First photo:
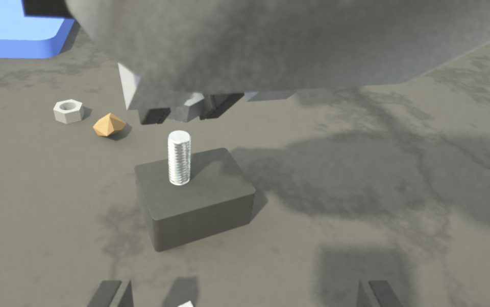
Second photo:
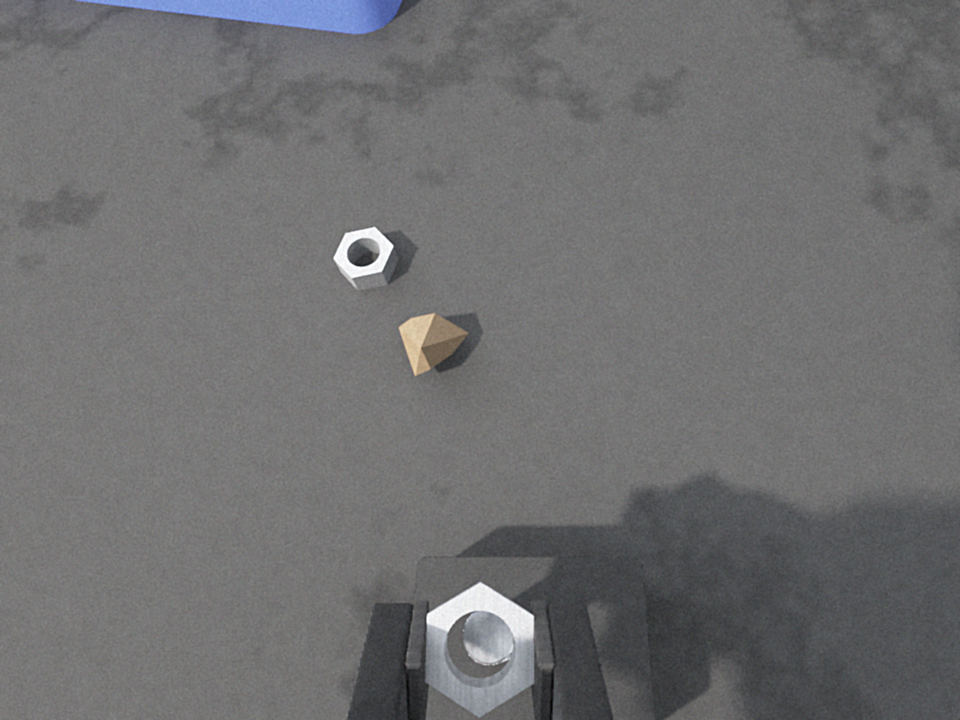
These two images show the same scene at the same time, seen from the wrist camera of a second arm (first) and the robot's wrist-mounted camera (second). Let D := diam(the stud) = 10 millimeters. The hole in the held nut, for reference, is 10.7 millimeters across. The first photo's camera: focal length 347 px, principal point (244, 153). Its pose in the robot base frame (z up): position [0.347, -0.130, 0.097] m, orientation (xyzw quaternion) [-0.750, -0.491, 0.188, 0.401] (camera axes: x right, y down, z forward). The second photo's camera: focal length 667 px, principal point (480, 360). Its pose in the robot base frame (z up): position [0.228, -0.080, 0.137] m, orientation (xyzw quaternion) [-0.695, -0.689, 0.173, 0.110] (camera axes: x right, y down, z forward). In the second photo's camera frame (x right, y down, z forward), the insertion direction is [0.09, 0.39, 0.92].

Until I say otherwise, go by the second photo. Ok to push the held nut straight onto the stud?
No. Swing the held nut's back end 5° left and 6° toward the top of the picture, pivoting on its leading end. Move the held nut 1 mm toward the top of the picture. Then guide it straight on.
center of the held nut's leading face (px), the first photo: (179, 109)
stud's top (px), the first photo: (179, 136)
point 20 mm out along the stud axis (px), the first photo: (179, 96)
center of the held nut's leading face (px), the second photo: (480, 641)
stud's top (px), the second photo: (488, 635)
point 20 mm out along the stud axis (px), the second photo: (479, 633)
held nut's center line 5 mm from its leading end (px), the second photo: (480, 645)
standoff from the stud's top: 14 mm
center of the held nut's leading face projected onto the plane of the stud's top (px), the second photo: (486, 642)
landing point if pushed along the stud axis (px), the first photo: (179, 137)
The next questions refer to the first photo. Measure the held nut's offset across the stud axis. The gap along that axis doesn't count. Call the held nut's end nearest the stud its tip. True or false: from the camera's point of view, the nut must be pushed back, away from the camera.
True
